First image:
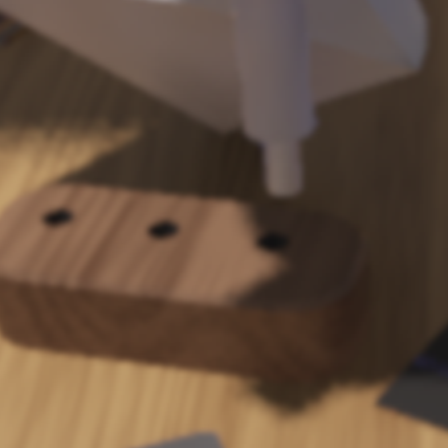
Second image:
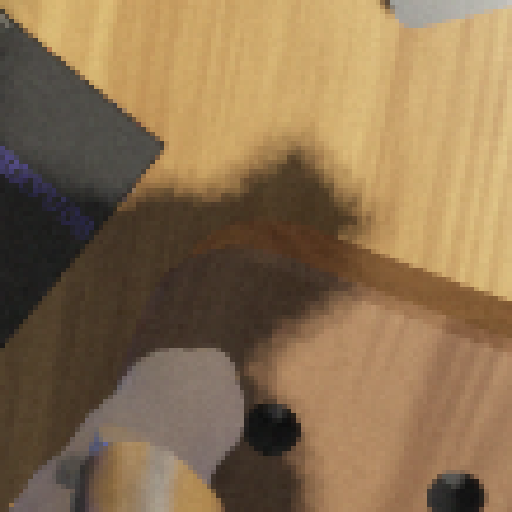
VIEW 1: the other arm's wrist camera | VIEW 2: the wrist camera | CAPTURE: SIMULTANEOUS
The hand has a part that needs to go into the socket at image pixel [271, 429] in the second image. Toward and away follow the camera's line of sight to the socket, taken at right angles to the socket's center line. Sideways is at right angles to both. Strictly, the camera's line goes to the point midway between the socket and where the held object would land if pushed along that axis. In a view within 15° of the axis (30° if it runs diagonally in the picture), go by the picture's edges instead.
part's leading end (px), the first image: [285, 187]
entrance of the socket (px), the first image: [271, 242]
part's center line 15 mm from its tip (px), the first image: [277, 102]
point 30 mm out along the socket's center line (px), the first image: [256, 84]
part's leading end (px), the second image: [207, 374]
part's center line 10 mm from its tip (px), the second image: [183, 405]
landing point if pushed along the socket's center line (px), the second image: [242, 328]
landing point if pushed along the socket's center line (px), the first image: [292, 276]

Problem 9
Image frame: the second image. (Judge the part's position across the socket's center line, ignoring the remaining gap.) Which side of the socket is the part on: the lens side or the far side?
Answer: the lens side

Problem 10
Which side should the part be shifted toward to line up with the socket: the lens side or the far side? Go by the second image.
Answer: the far side

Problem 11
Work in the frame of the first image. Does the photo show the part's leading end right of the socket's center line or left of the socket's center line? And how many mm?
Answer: 3.0 mm right
